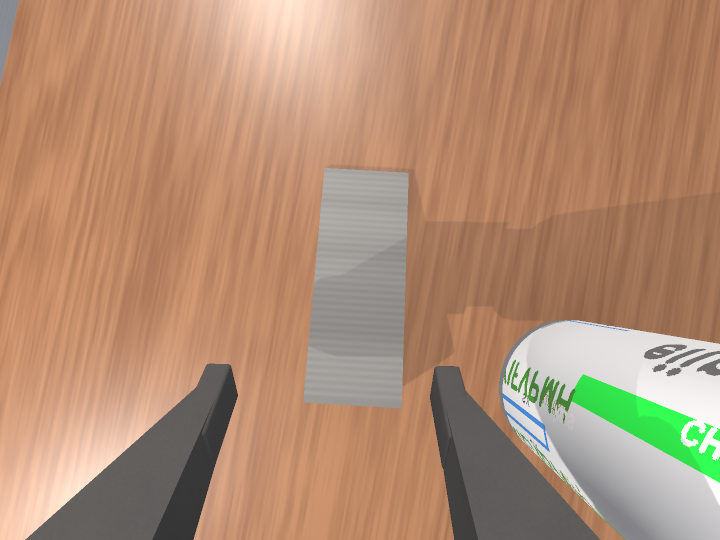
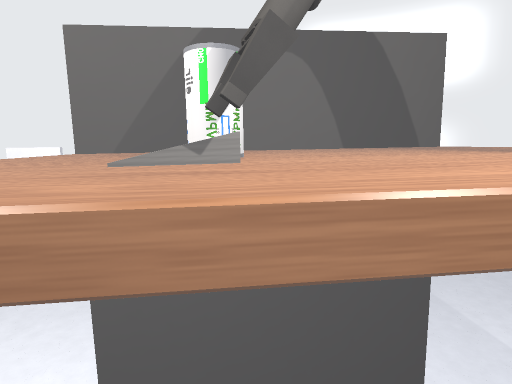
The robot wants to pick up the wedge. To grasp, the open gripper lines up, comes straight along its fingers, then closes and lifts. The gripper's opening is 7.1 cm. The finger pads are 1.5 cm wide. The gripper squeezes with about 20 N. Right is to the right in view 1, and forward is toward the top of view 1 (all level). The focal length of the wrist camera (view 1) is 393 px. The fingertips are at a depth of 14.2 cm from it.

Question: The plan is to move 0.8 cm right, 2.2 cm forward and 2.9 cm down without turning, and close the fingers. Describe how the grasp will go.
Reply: It's held firmly, and lifts cleanly.
